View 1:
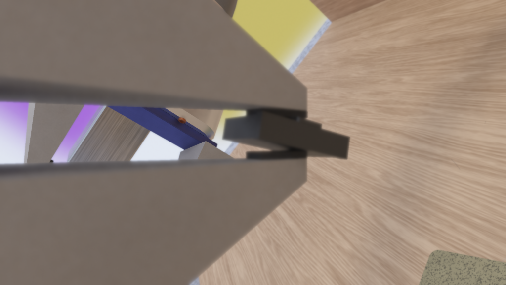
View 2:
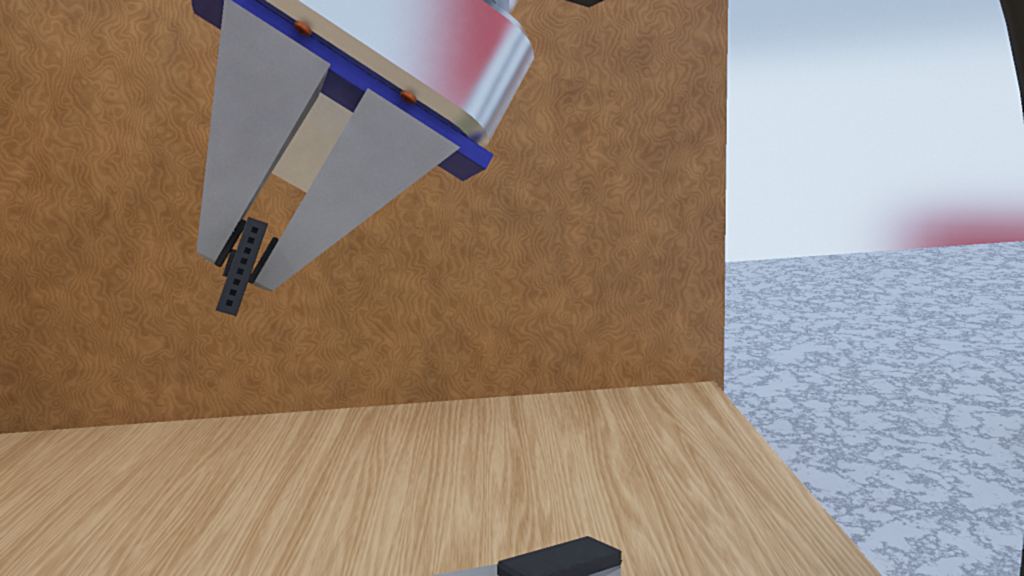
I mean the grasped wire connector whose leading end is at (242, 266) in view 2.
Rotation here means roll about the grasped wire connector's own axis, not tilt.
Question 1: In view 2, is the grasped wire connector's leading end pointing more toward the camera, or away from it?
Toward
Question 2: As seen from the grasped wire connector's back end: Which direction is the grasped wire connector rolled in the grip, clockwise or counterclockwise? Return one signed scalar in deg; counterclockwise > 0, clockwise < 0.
-11
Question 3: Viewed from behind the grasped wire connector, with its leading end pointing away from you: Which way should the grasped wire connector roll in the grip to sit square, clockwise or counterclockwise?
Counterclockwise
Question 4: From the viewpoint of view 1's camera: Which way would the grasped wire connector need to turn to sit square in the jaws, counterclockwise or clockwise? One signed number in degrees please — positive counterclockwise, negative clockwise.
+11
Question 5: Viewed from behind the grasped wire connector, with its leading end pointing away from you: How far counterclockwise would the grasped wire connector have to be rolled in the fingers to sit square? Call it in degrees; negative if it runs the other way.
+11
